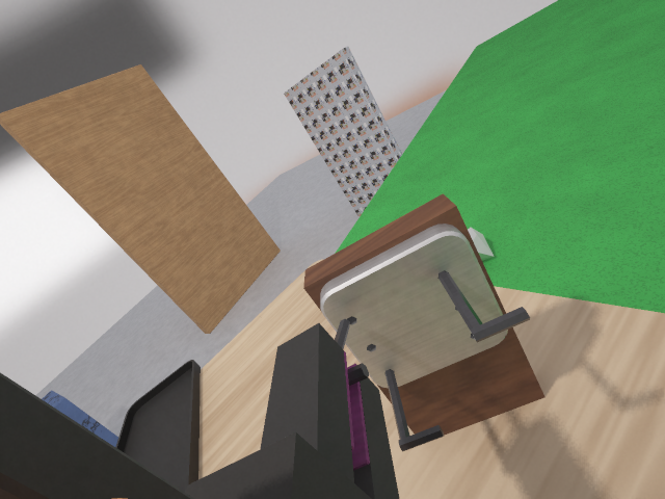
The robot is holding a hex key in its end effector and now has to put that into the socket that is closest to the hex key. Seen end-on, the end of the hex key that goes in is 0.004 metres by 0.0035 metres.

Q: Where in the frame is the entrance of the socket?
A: (352,320)

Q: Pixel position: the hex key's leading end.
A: (345,323)

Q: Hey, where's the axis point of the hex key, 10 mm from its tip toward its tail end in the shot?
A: (341,336)

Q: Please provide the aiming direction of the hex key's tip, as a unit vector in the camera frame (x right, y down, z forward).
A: [0.21, -0.30, 0.93]

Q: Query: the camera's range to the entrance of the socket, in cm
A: 13.6 cm

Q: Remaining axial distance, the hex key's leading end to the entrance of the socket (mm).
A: 4 mm

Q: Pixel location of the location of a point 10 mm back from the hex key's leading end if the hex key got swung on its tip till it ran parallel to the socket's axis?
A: (346,340)

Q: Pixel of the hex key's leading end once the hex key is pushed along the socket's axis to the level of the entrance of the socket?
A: (344,316)

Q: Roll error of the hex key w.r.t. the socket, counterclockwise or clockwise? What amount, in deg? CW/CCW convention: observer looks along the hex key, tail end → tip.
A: Can't tell exactly from this view: somewhere between 21.0 degrees clockwise and 9.0 degrees counterclockwise. A closer look or another angle would help.

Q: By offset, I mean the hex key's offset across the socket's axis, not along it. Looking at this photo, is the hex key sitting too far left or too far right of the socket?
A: It's sitting too far left.

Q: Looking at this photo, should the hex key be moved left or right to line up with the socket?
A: It should be moved right.

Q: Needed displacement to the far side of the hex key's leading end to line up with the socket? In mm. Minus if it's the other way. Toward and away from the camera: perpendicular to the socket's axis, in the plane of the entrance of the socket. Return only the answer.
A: 2

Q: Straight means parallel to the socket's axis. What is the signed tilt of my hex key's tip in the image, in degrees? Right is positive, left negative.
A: 11.0°

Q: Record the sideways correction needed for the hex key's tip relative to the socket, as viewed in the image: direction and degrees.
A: Left, 11.0°

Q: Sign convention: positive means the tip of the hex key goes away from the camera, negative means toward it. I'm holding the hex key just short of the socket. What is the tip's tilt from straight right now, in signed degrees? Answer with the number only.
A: 10.1

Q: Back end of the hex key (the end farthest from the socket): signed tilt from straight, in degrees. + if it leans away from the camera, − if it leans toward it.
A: -10.1°
